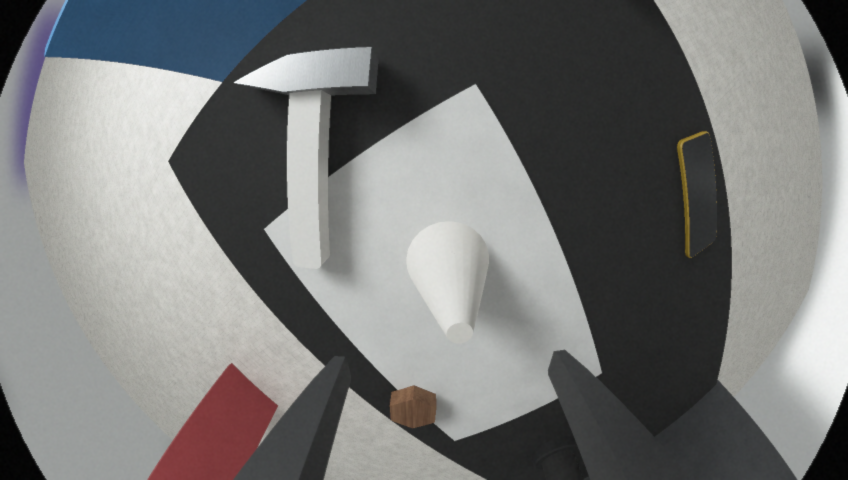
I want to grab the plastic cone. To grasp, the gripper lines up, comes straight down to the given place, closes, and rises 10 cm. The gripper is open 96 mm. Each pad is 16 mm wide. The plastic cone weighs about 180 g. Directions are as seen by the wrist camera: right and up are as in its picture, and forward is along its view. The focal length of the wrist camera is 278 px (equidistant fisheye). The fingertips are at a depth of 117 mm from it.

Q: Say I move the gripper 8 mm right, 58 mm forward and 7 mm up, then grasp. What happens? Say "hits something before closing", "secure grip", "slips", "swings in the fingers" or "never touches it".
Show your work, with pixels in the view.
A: Open fingertips: [382, 320] and [526, 316]
Their height above the table: 82 mm
Way in: clear.
The fingers overlap it by 24 mm from their tips.
Width at the pads: 28 mm
Once gripped, the pads press on it about 20° from head-on.
Weight: about 180 g
Center of mass: [450, 277], 6 mm horizontally from the middle of where it's gripped
The pads can hold that.
Answer: secure grip
